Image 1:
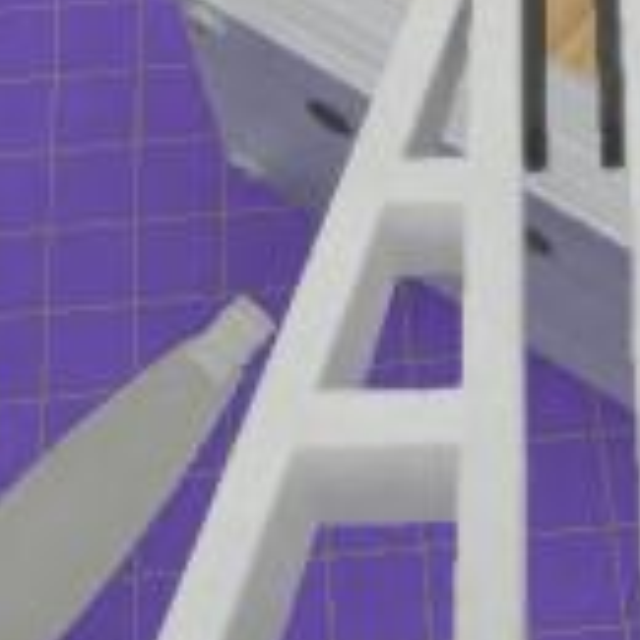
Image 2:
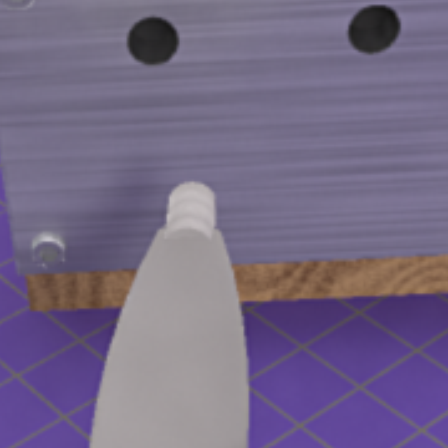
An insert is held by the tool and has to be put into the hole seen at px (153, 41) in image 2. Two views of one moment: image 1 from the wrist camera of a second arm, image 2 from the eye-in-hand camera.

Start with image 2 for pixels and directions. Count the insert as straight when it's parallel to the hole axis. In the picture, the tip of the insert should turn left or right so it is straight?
left
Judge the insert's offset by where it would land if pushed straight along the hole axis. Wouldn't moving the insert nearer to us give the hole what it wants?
Yes
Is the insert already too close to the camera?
No
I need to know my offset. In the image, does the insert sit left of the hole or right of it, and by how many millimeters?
Right of it, 4.1 mm
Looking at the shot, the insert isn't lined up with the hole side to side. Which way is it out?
Right
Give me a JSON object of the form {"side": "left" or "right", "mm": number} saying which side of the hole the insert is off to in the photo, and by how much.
{"side": "right", "mm": 4.1}
